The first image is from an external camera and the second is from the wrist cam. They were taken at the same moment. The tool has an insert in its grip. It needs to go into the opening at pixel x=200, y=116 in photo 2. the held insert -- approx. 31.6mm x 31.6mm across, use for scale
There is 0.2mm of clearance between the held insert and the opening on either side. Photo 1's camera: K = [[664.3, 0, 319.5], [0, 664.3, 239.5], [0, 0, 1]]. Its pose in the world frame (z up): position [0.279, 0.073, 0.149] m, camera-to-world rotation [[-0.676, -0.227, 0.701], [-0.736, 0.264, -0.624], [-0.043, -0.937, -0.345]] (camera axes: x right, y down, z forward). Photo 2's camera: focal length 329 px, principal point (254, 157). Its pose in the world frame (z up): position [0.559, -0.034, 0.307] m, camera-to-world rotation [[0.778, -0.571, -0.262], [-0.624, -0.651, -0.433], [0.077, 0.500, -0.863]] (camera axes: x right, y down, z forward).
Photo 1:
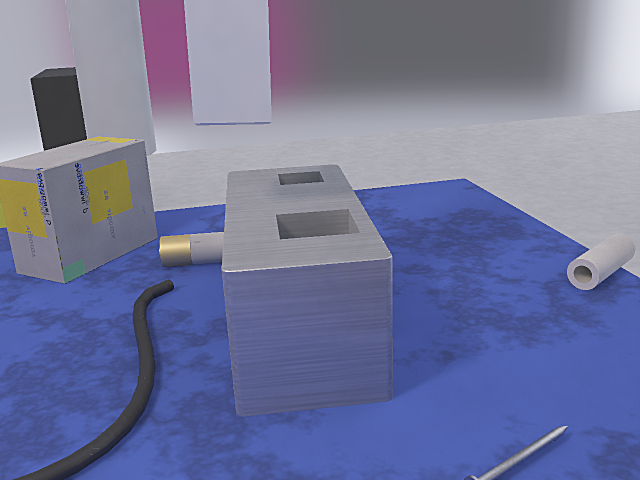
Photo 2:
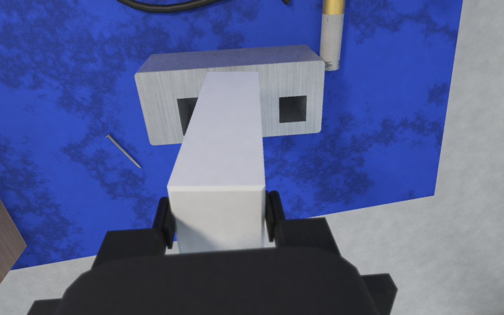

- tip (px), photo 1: (234, 116)
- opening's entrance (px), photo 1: (316, 223)
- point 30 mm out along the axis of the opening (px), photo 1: (312, 152)
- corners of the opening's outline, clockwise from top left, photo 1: (275, 214), (348, 209), (360, 233), (279, 239)
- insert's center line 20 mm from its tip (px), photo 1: (232, 69)
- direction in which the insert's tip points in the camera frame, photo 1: [0.00, 0.91, 0.41]
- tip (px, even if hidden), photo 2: (233, 95)
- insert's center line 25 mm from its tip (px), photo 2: (232, 111)
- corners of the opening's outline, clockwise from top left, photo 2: (176, 98), (217, 95), (221, 132), (183, 135)
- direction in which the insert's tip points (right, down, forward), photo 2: [-0.01, -0.53, 0.85]
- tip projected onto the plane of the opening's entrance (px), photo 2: (232, 76)
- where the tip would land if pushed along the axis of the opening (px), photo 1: (242, 208)

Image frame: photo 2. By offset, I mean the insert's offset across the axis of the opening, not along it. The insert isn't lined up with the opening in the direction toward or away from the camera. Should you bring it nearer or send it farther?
Farther

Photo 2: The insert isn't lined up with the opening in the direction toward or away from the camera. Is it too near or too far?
Too near

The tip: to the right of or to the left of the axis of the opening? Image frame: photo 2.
right

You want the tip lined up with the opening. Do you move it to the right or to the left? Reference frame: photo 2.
left

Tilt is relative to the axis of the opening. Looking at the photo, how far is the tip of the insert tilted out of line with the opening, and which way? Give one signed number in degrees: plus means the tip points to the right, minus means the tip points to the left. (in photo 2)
4°

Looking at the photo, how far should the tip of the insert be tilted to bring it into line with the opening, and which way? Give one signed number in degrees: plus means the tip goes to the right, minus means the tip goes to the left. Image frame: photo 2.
-4°

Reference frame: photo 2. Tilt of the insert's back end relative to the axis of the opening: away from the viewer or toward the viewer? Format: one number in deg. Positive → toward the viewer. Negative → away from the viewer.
-3

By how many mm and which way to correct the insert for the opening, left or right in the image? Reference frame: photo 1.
31 mm right
